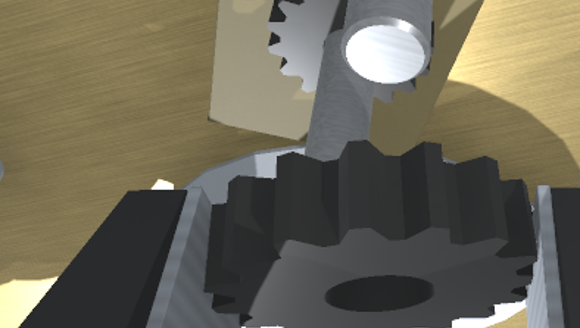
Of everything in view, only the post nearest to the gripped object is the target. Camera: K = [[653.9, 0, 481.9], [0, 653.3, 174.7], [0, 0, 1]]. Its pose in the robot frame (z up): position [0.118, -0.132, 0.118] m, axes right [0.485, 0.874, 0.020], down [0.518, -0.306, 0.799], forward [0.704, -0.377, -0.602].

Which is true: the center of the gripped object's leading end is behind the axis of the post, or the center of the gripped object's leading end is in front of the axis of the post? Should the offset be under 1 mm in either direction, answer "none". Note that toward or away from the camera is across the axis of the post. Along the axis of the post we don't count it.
behind

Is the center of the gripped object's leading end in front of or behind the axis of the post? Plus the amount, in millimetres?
behind, 4.4 mm

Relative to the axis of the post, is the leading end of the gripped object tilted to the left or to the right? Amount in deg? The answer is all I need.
left, 7°

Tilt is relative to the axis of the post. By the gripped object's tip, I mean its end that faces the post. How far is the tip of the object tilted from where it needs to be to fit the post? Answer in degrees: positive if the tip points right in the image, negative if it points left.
-7°

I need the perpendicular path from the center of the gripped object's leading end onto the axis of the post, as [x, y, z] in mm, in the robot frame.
[-3.9, 2.1, 0.0]

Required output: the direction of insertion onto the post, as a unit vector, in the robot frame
[0.00, 0.00, -1.00]

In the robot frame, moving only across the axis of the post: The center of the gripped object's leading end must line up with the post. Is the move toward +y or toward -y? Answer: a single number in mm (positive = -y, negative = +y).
-2.1

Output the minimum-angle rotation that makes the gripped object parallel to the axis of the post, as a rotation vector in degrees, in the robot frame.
[0, -10, 0]

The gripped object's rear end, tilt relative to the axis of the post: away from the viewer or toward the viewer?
away

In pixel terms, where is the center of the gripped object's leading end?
[377, 221]

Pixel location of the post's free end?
[385, 55]

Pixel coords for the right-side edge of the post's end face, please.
[424, 60]

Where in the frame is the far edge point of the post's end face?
[383, 83]

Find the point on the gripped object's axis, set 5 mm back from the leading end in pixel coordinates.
[379, 268]

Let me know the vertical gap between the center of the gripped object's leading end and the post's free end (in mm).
19.4 mm

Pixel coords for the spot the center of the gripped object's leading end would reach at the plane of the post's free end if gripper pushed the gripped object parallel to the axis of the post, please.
[390, 83]

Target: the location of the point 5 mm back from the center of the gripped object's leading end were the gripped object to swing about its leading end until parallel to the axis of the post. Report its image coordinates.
[373, 265]
